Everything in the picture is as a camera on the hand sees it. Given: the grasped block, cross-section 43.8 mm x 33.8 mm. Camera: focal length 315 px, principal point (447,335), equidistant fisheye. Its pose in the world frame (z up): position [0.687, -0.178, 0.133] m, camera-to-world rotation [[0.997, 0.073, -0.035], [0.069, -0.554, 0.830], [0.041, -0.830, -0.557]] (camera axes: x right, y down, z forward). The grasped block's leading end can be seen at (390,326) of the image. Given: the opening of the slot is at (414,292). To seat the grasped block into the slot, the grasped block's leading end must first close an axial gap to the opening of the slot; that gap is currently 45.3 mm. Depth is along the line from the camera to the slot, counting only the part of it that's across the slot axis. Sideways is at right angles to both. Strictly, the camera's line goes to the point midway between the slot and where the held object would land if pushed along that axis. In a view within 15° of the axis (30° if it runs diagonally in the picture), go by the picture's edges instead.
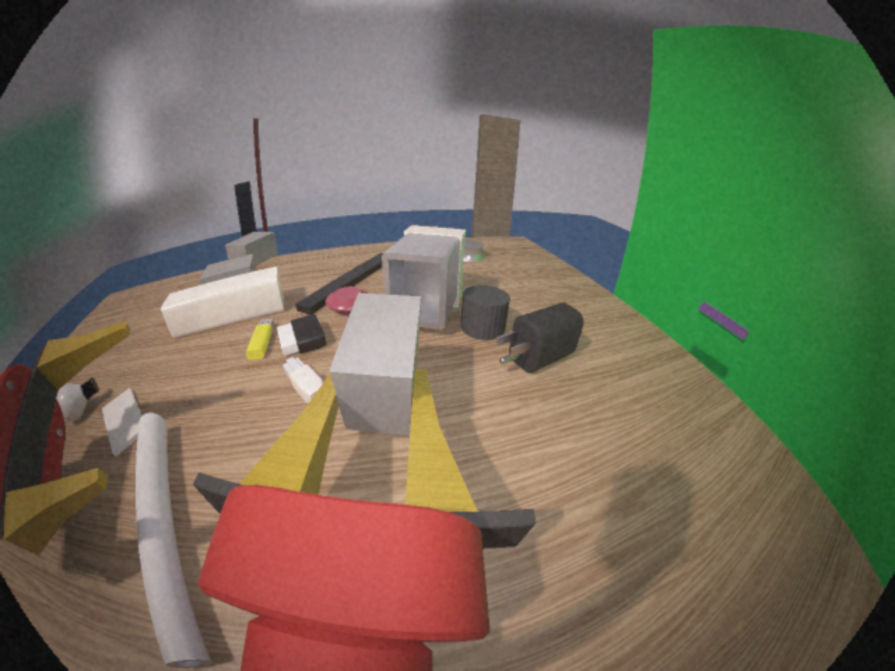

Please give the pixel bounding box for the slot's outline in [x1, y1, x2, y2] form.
[388, 258, 440, 324]
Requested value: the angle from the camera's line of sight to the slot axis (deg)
30.8°
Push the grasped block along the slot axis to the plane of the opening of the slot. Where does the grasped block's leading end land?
(412,292)
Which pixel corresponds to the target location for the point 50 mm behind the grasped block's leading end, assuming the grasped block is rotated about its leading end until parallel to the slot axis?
(353,383)
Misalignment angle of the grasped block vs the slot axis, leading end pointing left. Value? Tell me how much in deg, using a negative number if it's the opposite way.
+13.6
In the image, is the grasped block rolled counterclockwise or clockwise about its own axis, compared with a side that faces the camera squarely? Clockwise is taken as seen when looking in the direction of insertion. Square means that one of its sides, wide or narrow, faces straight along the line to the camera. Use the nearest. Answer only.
Counterclockwise
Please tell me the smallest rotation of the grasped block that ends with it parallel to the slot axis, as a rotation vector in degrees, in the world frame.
[-7, 1, -12]
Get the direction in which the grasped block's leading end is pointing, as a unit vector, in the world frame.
[-0.08, 0.99, 0.11]
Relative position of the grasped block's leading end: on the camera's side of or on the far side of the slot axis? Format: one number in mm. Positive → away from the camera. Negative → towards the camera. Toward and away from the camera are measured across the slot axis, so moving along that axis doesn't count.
+0.8
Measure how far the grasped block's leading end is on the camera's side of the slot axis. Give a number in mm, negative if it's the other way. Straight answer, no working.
-0.8
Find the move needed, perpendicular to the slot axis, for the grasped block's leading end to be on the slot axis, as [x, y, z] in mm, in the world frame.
[0.9, -0.1, 0.4]
